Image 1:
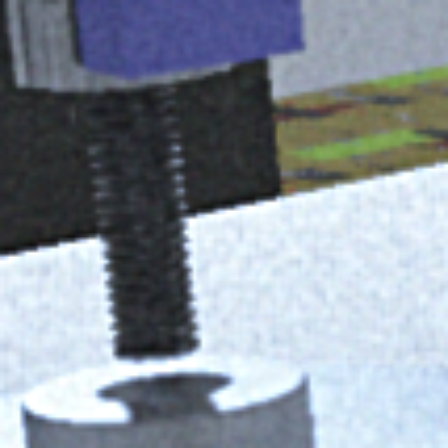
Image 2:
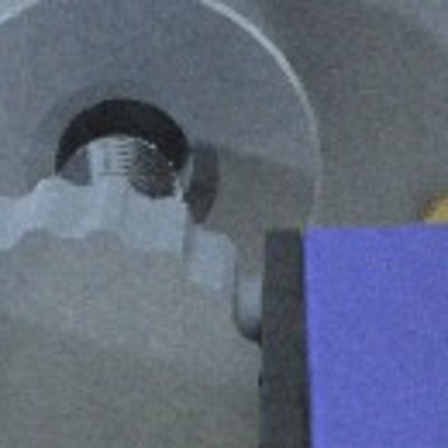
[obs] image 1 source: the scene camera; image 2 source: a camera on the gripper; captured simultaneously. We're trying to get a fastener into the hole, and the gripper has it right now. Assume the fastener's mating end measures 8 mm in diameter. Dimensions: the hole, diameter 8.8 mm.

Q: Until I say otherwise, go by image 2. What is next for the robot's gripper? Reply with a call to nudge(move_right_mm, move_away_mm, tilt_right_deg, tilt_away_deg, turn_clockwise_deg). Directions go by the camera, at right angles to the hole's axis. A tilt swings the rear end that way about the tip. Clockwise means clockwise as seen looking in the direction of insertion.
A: nudge(-0.1, -0.4, 0, 0, 0)
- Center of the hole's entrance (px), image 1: (164, 387)
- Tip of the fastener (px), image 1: (156, 353)
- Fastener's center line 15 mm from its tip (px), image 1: (138, 183)
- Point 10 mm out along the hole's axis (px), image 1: (152, 274)
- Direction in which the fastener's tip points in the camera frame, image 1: [0.07, 0.95, 0.30]
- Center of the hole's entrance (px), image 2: (122, 172)
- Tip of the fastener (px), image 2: (119, 194)
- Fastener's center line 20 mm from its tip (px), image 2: (93, 318)
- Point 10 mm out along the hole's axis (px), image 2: (110, 227)
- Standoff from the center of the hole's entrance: 3 mm
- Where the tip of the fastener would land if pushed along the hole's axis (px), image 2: (122, 178)
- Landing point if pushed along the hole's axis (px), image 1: (160, 388)
